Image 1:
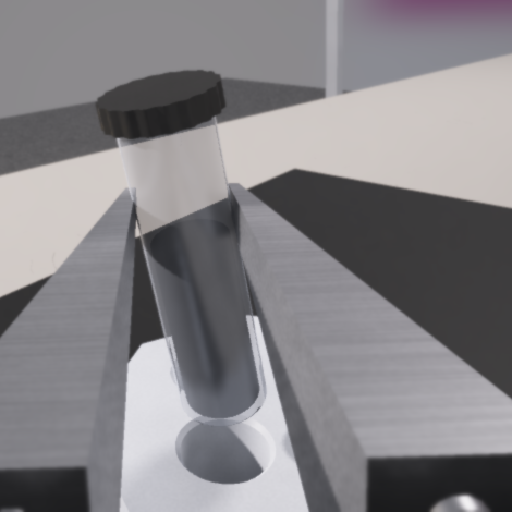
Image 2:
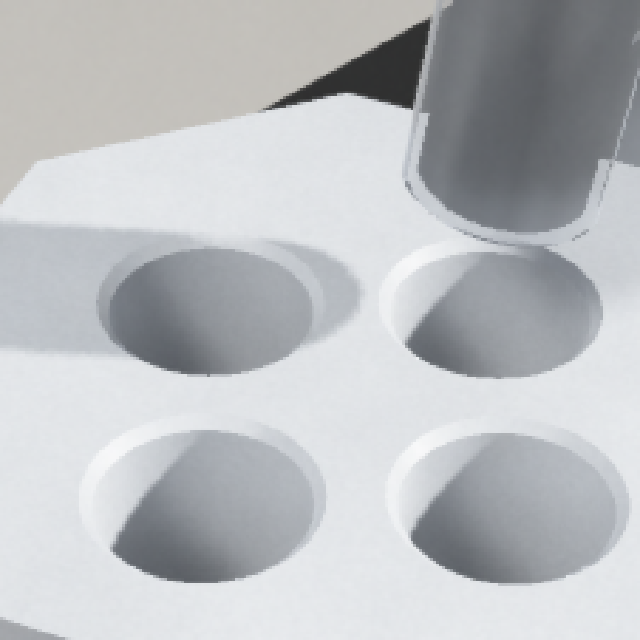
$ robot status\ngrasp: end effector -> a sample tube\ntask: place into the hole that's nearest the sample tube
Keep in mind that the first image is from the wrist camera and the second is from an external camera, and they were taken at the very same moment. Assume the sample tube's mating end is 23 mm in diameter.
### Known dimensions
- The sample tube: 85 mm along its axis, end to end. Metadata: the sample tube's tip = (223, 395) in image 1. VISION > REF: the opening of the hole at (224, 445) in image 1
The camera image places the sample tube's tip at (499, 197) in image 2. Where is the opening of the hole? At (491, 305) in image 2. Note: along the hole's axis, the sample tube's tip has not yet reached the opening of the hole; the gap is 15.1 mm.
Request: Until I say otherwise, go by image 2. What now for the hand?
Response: Tilt the sample tube's top 8 deg to the left and 6 deg toward the viewer, pivoting on its leading end. Then push it straight in.
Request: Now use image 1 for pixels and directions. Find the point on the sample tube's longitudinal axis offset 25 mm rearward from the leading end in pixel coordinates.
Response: (206, 315)
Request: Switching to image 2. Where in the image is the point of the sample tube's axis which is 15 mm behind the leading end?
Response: (530, 72)
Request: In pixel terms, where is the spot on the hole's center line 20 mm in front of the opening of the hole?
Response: (503, 158)
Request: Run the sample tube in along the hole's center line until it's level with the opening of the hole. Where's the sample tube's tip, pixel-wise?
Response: (490, 305)
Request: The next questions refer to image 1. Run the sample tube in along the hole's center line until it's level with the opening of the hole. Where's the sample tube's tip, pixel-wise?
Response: (225, 445)
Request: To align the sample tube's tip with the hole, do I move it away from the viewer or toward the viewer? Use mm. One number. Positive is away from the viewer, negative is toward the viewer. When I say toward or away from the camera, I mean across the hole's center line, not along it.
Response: -0.1
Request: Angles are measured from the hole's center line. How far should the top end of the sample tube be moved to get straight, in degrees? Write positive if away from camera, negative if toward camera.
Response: +6°
